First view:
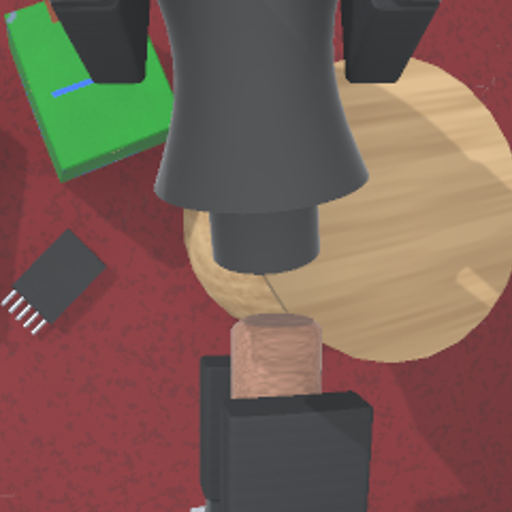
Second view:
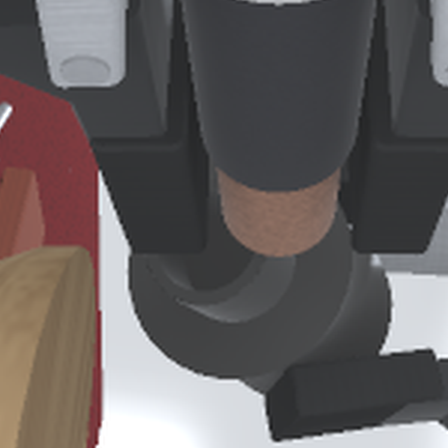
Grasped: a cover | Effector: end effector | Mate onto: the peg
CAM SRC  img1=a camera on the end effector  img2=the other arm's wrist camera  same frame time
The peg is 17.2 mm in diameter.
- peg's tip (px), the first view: (277, 320)
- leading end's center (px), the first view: (266, 253)
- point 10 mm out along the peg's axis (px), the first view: (278, 268)
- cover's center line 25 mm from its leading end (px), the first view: (258, 135)
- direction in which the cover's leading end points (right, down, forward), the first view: [0.07, 0.98, 0.17]
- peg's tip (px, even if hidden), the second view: (278, 208)
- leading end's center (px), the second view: (206, 239)
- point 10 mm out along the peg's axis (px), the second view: (278, 233)
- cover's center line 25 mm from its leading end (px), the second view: (250, 272)
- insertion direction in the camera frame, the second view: [0.00, -0.33, -0.95]
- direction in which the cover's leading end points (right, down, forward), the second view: [-0.26, -0.19, -0.95]
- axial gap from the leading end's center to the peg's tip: 11.7 mm
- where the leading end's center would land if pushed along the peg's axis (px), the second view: (200, 210)
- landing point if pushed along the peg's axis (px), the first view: (265, 308)
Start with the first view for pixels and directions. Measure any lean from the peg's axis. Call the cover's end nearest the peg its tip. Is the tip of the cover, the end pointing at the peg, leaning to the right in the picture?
Yes
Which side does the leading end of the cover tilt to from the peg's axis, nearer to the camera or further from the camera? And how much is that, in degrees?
further, 17°
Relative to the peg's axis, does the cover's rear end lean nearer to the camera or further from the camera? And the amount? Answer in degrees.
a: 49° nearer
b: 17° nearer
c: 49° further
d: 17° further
b
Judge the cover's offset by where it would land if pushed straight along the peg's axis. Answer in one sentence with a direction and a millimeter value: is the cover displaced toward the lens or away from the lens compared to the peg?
It is displaced 11.8 mm away from the lens.
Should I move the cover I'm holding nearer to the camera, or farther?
I should move it nearer.
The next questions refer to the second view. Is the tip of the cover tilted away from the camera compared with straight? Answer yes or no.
no
